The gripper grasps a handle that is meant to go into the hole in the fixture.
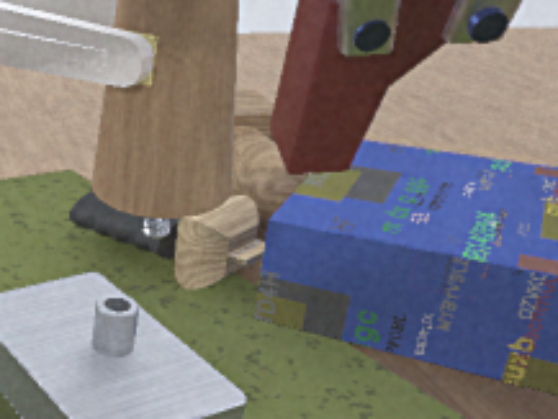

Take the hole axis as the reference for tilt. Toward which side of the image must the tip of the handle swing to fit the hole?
Left
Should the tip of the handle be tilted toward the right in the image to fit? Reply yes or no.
no
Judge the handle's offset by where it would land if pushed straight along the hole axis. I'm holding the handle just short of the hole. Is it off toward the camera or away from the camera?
It's off toward the camera.
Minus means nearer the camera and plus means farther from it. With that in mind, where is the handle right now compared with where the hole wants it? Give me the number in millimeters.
-2.9 mm
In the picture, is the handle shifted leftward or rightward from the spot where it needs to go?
It's shifted rightward.
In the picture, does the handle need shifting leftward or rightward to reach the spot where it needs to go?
It needs shifting leftward.
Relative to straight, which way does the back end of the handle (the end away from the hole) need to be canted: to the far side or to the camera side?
Far side
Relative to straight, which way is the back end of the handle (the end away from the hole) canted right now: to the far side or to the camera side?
Camera side
